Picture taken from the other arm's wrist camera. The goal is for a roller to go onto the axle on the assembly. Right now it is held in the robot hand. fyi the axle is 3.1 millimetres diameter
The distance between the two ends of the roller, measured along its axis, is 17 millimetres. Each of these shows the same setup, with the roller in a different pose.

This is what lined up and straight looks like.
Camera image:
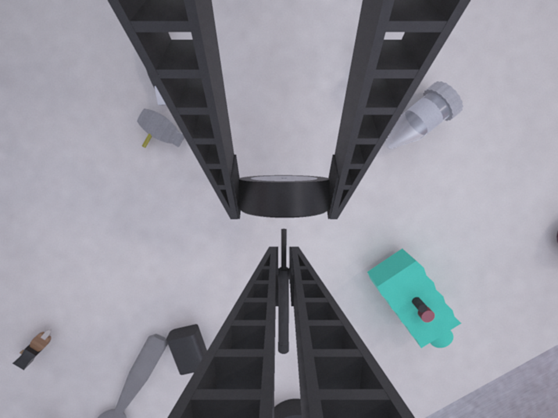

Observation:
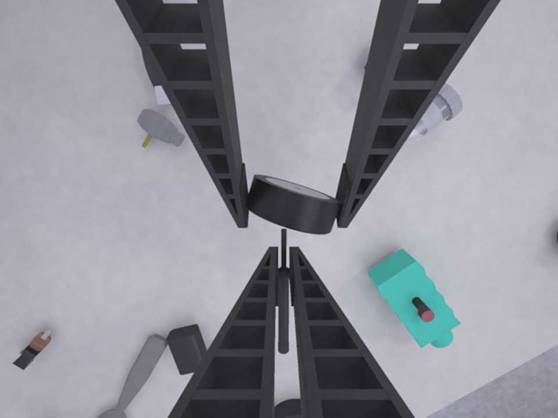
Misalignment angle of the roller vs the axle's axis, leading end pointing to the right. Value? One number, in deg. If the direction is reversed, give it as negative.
-17.2
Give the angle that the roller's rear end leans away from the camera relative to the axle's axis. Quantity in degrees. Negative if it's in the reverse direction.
-0.3
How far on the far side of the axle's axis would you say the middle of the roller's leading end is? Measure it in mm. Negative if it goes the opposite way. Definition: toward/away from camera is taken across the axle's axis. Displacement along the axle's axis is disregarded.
-2.5
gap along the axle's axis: 6.9 mm

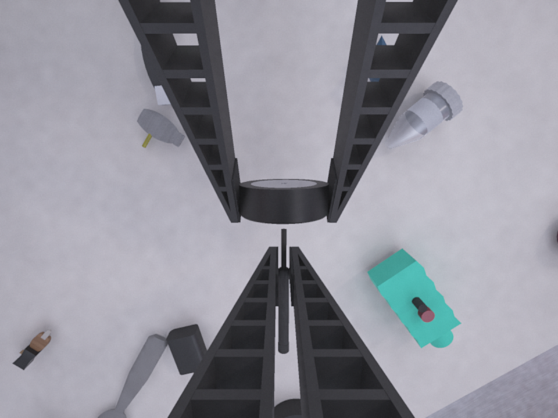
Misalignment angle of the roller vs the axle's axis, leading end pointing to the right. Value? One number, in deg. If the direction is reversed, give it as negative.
0.4
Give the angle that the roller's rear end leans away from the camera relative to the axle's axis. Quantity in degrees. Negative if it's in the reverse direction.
-1.4
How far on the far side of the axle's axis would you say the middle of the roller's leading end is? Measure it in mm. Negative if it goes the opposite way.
1.9
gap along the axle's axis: 8.3 mm

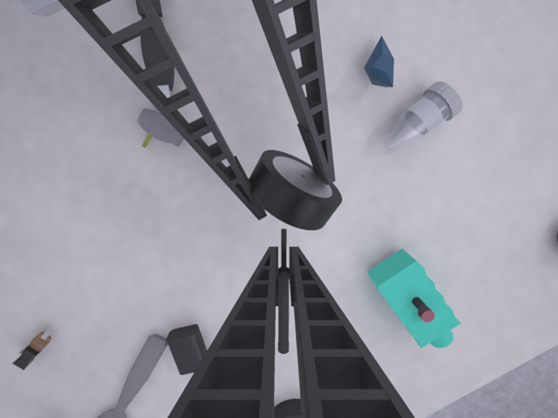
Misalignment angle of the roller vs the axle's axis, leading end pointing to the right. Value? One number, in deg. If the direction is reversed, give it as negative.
-28.7
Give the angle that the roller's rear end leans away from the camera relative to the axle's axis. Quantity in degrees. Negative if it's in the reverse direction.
-19.9
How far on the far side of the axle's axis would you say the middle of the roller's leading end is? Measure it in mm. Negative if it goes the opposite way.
0.5
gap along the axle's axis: 15.6 mm

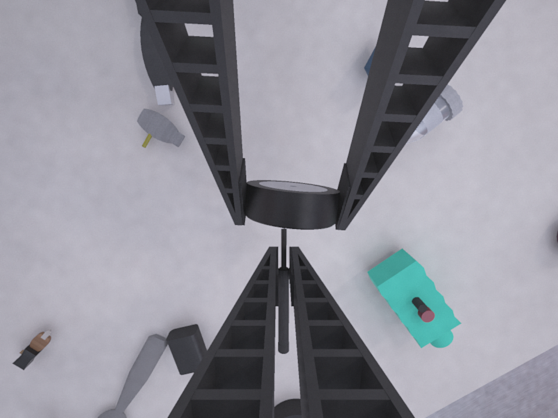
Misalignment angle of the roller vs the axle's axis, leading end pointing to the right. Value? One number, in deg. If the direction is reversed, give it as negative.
-5.4
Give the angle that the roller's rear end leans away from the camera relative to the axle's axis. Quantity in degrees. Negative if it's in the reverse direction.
-0.6
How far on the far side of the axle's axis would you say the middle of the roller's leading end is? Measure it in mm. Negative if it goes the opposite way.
-5.4
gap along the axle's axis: 7.6 mm

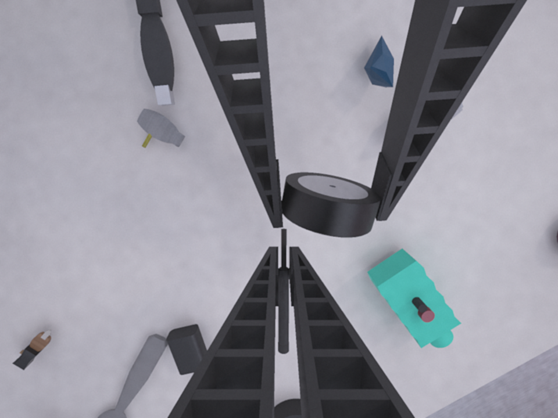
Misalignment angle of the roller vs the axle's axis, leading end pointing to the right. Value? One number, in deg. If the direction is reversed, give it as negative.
-10.2
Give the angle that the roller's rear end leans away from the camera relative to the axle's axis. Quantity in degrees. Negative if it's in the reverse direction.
-10.2
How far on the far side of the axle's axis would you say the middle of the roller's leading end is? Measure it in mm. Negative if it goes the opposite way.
-5.2
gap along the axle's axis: 8.5 mm

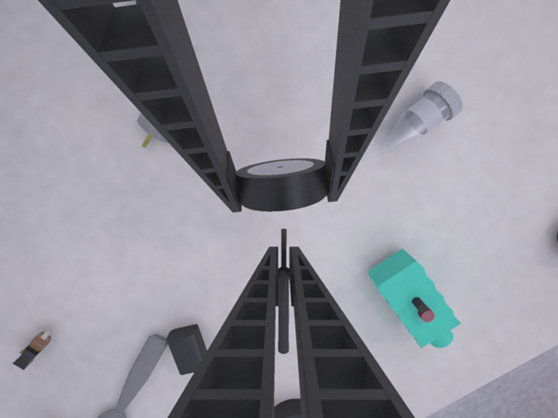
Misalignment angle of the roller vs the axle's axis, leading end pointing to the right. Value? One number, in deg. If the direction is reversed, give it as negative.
6.2
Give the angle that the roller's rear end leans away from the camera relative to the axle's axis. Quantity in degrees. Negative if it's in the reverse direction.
-8.6
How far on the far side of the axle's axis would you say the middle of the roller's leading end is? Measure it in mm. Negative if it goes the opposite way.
2.9
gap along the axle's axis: 17.3 mm
